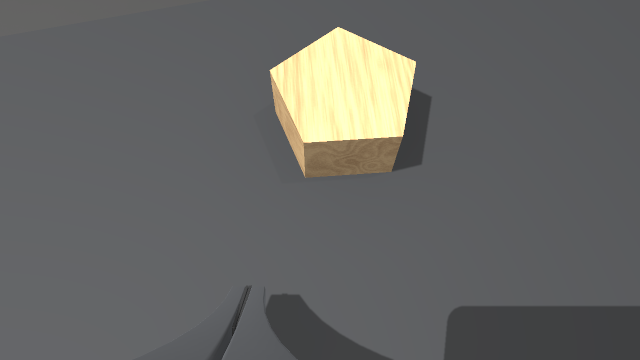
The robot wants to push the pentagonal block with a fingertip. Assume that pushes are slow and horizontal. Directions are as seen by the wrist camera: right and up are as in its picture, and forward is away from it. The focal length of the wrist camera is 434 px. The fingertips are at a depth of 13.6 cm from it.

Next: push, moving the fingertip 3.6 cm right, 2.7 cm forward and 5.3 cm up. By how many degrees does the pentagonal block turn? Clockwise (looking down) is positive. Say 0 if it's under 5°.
-7
